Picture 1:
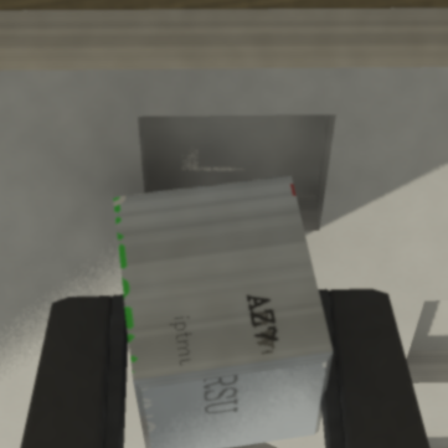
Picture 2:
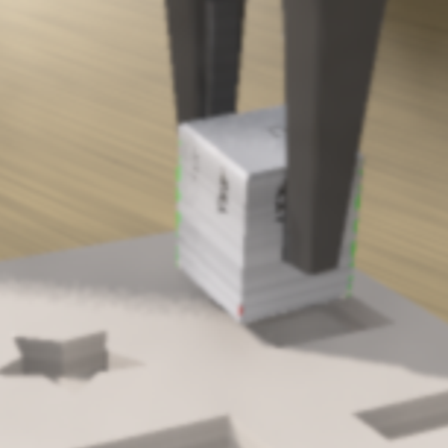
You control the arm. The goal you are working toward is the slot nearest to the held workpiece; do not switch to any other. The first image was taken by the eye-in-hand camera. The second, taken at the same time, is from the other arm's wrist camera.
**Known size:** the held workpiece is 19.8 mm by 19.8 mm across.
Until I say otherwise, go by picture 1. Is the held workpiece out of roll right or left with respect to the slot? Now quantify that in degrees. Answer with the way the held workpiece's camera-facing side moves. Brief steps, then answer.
Across its leading end, its midline runs from [126, 242] to [280, 221]
Matched to the slot, that would run from [126, 241] to [280, 222]
So it's rolled about 1° left
So: 1° left

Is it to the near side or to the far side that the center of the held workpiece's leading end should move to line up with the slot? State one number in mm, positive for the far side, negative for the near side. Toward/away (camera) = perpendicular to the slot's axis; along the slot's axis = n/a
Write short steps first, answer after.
Picture 1: leading end at [204, 231], slot at [235, 178]
Picture 2: leading end at [262, 283], slot at [301, 311]
Let g be the gap along the axis, d the offset away from picture 1's camera, and s the offset to the right in picture 1
s ≈ -3.8 mm
In picture 1 it looks 6.2 mm out along the axis: 0.78 g + 0.63 d + 0.01 s = 6.2
In picture 2 it looks 4.0 mm out along the axis: 0.93 g - 0.2 d - 0.31 s = 4.0
Solving: g = 4.1 mm, d = 4.9 mm
So: -4.9

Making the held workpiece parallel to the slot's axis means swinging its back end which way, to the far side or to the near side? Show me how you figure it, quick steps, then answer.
Leading end at [204, 231]
20 mm back along its center line: [230, 385]
If it were straight, that would be at [206, 384]
The difference has a component of 3.4 px to the far side
At about 4.38 px/mm, that's 3.4 / 4.38 = 0.8 mm
Its back end leans asin(0.8 / 20) = 2° that way, so its leading end points to the near side
So: near side

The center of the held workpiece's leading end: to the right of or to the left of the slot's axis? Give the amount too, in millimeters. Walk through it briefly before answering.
Leading end at [204, 231], slot at [235, 178]
Gap along the axis ≈ 4.1 mm
Pushed straight in, it lands at [203, 204]
Its miss has a component of 32.2 px left
Scale that way ≈ 8.42 px/mm
Offset = 32.2 / 8.42 = 3.8 mm
So: 3.8 mm left

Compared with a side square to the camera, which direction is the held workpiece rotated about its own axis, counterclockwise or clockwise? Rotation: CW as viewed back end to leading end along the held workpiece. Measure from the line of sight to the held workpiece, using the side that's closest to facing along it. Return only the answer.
clockwise

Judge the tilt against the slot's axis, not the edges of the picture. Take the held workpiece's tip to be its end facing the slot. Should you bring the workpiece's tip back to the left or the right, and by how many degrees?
The right, 7°

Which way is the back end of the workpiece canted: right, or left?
It's canted right.
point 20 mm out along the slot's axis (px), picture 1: [241, 326]
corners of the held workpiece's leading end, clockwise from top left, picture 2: [182, 269], [282, 246], [344, 298], [241, 324]
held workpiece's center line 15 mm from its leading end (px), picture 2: [267, 191]
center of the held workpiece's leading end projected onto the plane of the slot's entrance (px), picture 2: [262, 309]

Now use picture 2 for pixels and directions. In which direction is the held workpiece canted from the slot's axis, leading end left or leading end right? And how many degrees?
2° left

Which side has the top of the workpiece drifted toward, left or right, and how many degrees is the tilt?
Right, 2°

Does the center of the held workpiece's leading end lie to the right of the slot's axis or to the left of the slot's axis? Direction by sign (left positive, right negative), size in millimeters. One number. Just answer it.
6.2

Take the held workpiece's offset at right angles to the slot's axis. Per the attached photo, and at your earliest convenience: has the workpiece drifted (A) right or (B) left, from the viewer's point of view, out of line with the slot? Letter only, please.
B
